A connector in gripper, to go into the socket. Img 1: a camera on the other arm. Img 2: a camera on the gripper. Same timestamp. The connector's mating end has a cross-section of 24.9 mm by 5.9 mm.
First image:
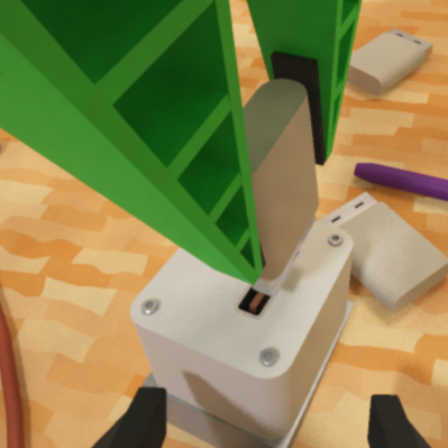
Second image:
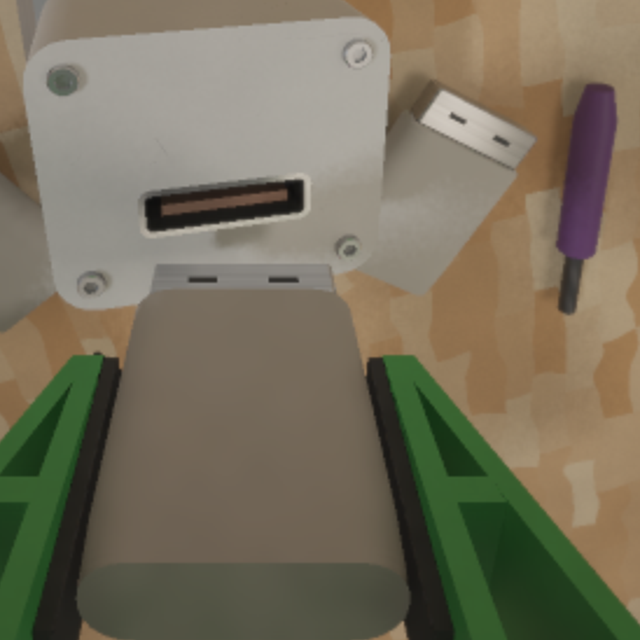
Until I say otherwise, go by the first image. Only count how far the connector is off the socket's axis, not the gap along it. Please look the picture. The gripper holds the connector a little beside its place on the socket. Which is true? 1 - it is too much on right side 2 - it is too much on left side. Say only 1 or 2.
1
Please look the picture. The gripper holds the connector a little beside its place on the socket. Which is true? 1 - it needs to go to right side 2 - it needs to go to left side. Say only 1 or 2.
2
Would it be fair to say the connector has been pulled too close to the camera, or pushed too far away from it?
pulled
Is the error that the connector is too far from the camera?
No
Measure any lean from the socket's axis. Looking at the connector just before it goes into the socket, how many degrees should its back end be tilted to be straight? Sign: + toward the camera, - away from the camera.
-10°
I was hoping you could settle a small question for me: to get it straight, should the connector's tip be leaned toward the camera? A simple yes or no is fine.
Yes
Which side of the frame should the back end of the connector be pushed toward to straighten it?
Right
